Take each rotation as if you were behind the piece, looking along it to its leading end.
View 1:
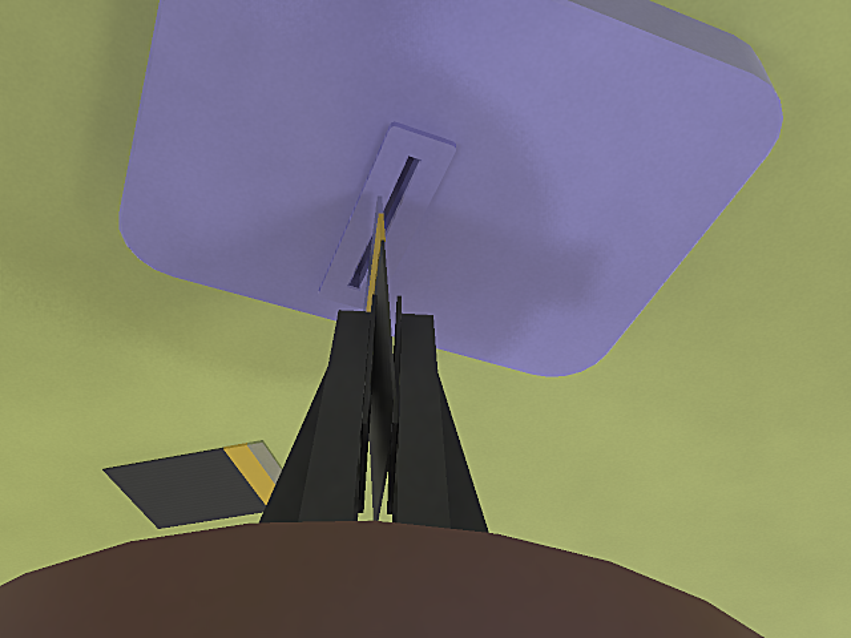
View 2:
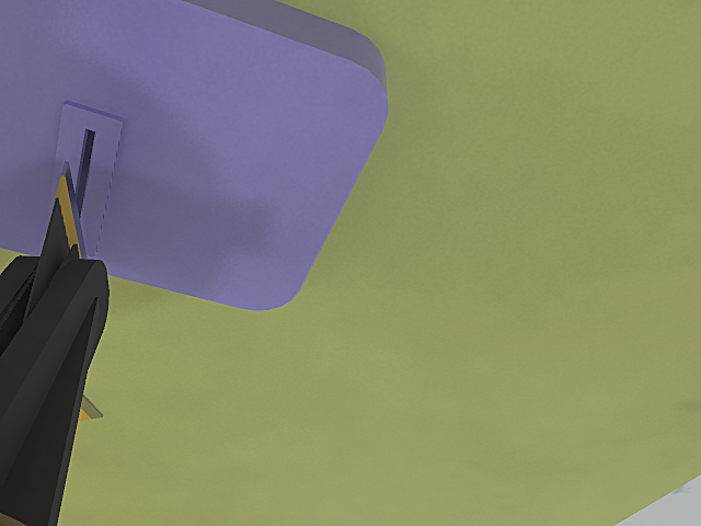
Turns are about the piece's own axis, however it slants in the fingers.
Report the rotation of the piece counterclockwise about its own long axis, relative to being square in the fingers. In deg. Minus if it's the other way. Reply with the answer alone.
-4
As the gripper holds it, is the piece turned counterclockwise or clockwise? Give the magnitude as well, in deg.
clockwise, 4°
